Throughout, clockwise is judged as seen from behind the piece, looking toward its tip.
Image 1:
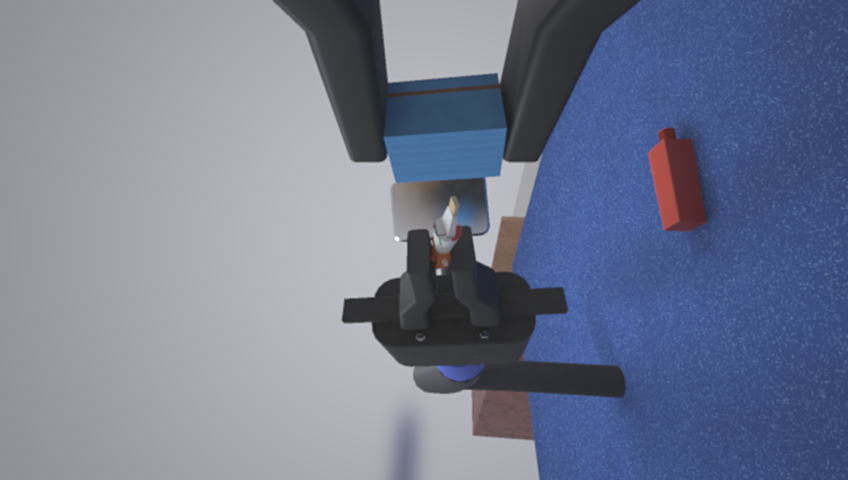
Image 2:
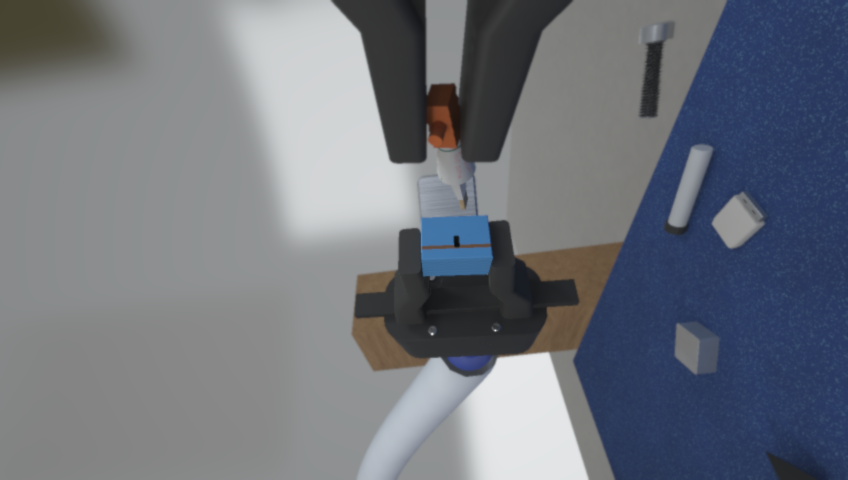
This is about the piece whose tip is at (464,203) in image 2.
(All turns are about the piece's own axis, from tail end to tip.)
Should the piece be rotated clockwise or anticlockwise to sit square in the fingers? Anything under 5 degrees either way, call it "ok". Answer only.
Anticlockwise
